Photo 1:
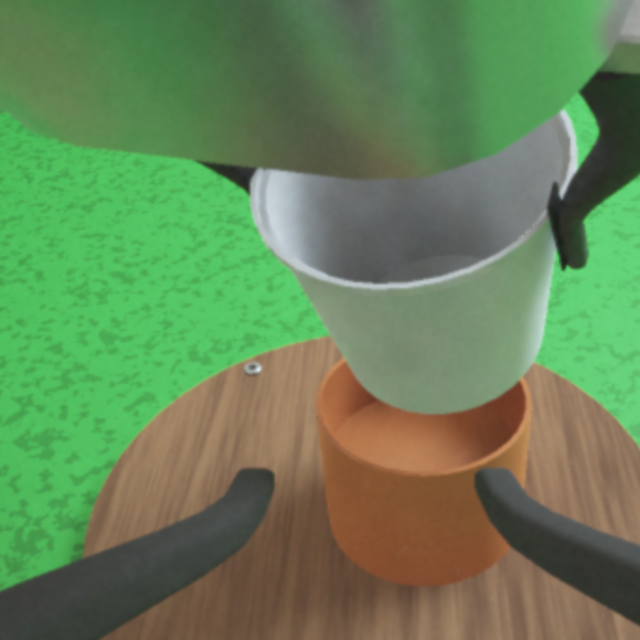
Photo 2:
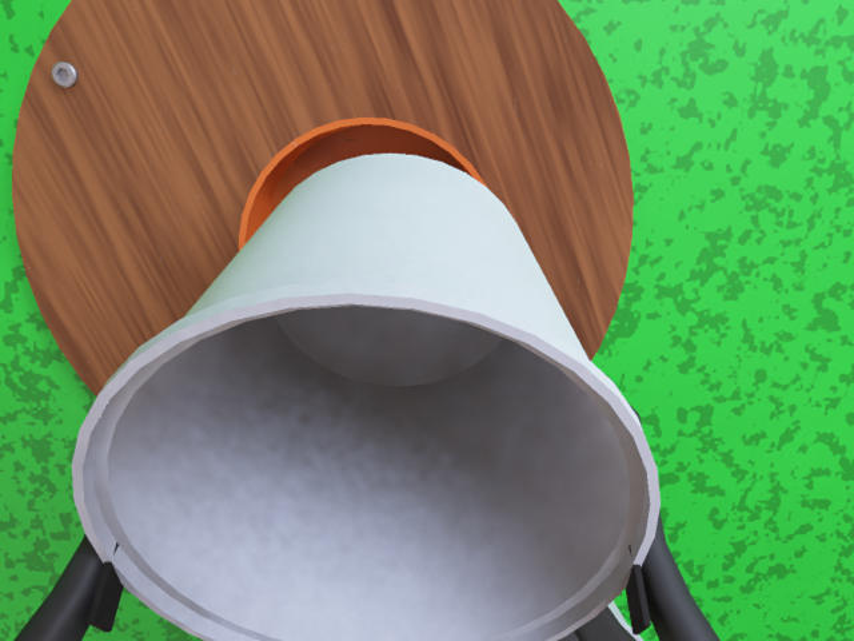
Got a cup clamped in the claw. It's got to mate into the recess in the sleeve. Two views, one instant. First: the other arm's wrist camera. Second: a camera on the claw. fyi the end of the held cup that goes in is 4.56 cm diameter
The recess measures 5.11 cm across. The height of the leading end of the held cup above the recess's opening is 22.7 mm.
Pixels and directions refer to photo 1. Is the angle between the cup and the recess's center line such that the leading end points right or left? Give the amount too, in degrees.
right, 7°
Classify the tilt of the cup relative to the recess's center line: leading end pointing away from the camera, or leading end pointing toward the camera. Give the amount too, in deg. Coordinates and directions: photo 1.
away, 16°
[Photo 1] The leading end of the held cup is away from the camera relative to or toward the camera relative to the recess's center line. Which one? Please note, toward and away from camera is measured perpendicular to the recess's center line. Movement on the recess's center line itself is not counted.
toward
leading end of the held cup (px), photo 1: (442, 329)
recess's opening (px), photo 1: (422, 397)
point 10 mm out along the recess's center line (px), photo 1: (421, 366)
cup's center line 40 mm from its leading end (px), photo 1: (415, 202)
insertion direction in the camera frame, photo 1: [0.06, 0.77, 0.64]
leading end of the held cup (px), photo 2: (394, 283)
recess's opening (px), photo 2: (371, 255)
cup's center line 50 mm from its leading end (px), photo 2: (369, 533)
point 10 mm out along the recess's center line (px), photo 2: (368, 265)
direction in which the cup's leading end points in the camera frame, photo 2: [0.01, -0.56, 0.83]
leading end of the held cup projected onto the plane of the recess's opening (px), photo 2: (398, 257)
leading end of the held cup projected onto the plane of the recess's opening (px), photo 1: (441, 403)
